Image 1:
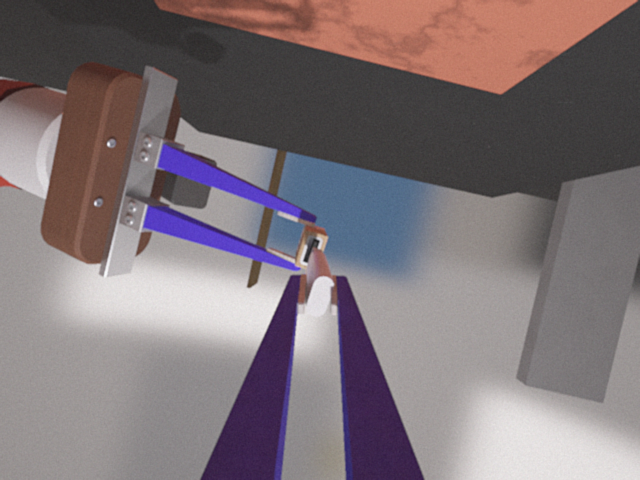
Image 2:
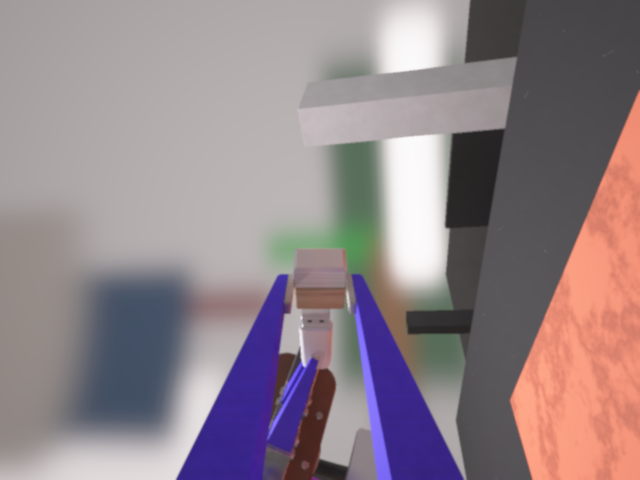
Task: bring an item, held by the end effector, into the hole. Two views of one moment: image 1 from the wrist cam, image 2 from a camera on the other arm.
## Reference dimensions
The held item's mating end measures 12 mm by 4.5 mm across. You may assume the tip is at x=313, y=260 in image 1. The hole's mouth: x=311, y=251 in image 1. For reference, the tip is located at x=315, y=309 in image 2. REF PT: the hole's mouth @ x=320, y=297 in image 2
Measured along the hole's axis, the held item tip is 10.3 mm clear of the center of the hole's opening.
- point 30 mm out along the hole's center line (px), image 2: x=320, y=335
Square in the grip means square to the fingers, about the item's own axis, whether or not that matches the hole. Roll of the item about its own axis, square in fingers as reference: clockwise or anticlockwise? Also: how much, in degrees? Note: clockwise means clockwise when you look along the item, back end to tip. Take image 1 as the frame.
16° clockwise
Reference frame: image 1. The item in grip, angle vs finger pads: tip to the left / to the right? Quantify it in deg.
4° left
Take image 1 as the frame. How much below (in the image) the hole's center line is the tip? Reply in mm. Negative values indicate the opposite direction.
2.1
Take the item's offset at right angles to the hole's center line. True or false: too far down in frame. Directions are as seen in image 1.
True
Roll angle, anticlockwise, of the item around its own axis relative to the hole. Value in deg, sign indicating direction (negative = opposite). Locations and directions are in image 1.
0
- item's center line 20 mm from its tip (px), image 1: x=315, y=272
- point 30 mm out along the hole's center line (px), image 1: x=313, y=267
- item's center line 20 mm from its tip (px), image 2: x=316, y=333
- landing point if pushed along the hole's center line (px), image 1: x=312, y=255
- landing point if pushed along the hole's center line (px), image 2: x=315, y=294
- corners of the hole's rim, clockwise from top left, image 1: x=310, y=237, x=320, y=240, x=312, y=265, x=302, y=261
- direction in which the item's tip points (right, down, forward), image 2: [0.00, -0.69, -0.72]
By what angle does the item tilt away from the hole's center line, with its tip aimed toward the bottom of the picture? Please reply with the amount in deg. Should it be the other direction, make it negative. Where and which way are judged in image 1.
0
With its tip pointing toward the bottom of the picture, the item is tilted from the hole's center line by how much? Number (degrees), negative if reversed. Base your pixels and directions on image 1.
0
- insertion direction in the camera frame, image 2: [0.00, -0.69, -0.72]
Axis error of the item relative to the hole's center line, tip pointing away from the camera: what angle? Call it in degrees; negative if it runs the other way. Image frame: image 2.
0
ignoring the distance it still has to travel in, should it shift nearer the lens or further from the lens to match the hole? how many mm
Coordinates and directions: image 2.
nearer the lens, 1.3 mm
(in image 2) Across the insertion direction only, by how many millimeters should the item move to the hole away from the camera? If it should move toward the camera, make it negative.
-1.3 mm
